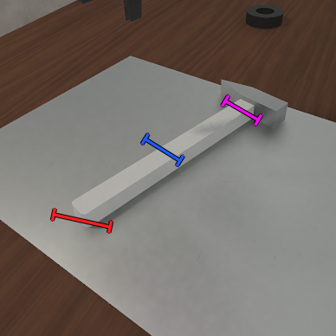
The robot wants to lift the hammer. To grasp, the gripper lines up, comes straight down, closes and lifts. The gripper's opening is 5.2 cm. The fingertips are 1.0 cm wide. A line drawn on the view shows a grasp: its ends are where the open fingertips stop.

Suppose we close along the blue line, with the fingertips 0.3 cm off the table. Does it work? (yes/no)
no
